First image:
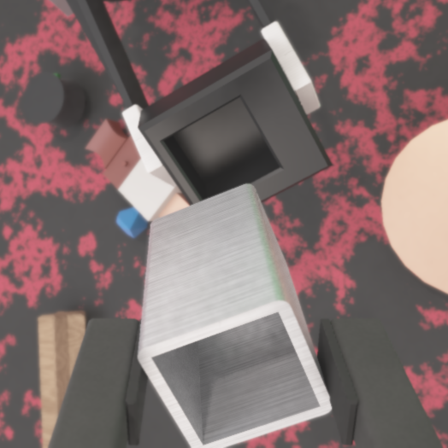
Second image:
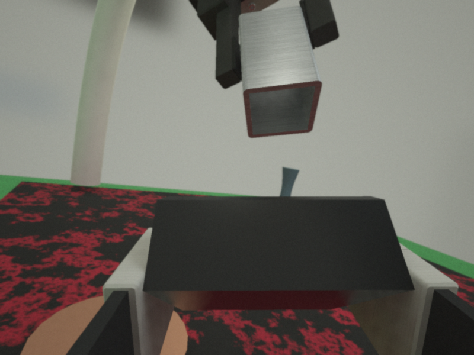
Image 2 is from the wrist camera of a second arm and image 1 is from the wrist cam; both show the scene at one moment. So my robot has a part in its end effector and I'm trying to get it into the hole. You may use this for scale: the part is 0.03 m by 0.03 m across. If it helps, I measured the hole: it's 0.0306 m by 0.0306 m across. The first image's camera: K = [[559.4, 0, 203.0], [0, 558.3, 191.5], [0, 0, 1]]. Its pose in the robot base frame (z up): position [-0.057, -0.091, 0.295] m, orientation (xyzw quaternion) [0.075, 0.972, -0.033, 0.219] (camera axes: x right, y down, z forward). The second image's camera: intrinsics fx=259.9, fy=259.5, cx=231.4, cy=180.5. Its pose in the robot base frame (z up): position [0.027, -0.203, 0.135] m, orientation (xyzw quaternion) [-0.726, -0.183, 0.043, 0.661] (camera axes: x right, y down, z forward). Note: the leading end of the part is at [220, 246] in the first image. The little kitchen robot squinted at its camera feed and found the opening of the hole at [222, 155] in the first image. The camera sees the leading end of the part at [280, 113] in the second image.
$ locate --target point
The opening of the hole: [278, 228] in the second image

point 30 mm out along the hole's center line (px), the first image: [229, 192]
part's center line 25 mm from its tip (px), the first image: [227, 300]
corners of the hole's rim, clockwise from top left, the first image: [163, 141], [239, 98], [280, 168], [207, 207]
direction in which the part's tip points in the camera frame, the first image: [-0.04, -0.42, 0.91]
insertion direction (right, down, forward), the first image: [-0.04, -0.44, 0.90]
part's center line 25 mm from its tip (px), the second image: [274, 73]
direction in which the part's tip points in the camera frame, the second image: [0.02, 0.87, -0.49]
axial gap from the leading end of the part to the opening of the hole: 52.4 mm
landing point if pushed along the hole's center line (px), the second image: [296, 230]
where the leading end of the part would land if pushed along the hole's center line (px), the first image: [211, 169]
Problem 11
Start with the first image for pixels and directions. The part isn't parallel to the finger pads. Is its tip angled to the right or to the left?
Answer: left
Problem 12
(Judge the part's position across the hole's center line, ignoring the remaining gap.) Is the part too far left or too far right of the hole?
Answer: left
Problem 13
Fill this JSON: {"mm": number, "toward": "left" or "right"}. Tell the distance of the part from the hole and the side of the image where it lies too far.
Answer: {"mm": 4.8, "toward": "left"}
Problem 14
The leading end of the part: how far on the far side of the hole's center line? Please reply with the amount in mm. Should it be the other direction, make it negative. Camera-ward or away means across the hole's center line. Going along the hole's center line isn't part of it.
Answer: 4.8
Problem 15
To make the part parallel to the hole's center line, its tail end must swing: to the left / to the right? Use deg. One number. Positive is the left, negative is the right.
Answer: 0
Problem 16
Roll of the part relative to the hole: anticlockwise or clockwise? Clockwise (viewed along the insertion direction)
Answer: clockwise
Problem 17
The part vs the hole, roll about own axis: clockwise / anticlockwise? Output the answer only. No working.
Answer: clockwise
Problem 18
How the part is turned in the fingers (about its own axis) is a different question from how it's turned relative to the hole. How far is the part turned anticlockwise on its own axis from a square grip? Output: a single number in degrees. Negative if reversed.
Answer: 23
